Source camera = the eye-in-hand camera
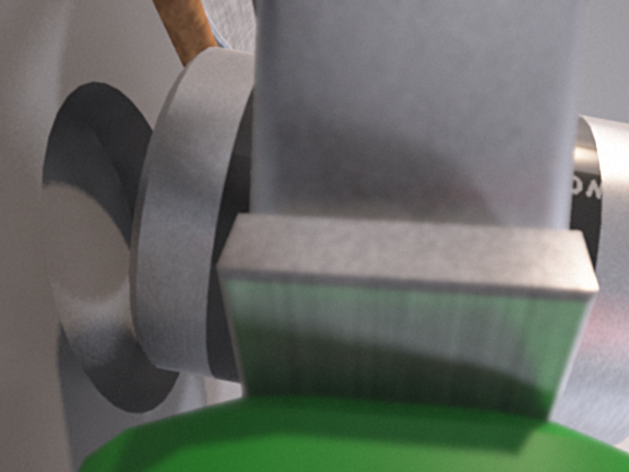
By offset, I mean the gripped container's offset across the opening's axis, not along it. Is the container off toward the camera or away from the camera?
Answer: toward the camera
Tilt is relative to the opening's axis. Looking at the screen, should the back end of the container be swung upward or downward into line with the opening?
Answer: upward
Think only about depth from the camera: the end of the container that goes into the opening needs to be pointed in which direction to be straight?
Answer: Away from the camera
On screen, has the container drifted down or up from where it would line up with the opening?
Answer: Up
